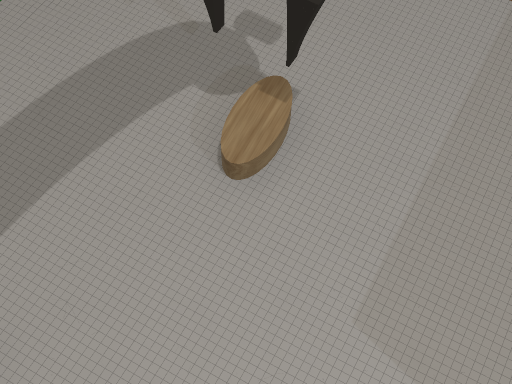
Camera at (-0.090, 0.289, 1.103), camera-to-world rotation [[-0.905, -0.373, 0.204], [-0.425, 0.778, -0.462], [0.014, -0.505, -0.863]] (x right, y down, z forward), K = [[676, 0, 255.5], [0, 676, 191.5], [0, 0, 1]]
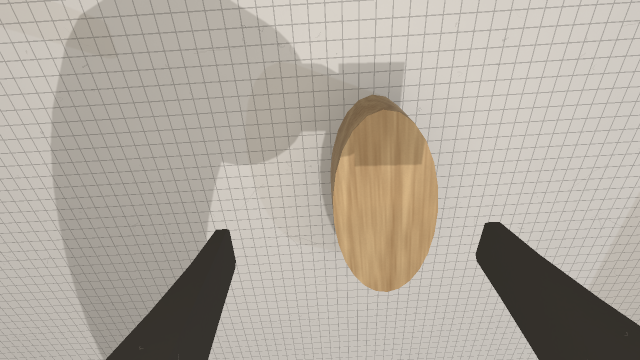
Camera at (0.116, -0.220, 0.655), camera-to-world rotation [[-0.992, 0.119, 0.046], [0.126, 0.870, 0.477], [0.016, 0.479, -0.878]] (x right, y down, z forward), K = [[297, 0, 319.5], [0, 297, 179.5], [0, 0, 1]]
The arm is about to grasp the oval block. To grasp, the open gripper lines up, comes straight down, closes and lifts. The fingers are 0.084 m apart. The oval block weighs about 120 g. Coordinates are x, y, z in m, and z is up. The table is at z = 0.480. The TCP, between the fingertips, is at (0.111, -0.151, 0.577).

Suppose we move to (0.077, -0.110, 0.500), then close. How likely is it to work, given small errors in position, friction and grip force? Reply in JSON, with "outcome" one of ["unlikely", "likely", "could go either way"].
{"outcome": "could go either way"}

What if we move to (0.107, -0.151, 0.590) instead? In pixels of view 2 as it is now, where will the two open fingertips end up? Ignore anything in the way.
(233, 273) and (513, 266)
